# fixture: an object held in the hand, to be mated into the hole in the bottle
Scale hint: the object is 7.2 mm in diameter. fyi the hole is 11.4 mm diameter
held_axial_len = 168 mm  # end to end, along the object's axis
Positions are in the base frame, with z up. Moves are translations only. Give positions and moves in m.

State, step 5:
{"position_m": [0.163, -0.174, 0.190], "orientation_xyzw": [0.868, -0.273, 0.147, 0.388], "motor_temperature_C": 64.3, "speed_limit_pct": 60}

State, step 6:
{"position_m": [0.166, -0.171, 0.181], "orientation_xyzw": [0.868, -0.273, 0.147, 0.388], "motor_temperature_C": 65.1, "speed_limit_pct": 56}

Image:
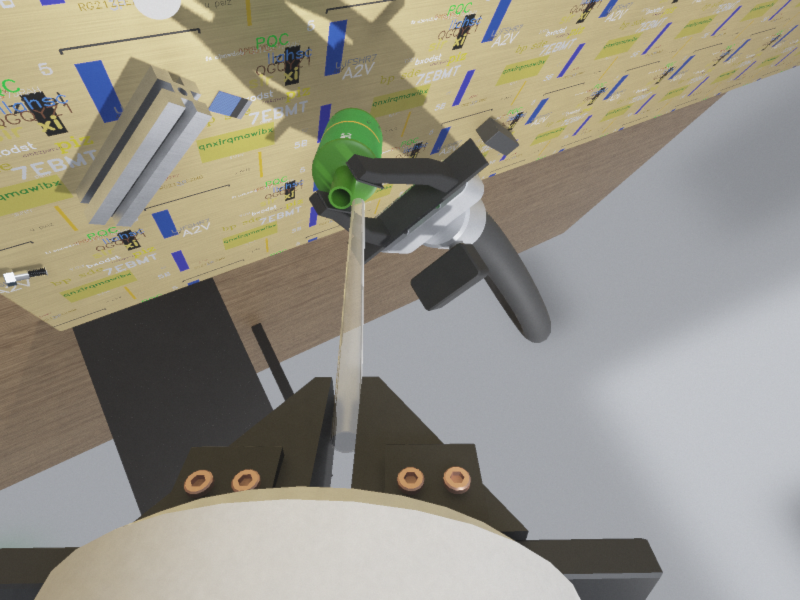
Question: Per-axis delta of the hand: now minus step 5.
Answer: [0.003, 0.003, -0.009]
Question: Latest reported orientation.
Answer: [0.868, -0.273, 0.147, 0.388]
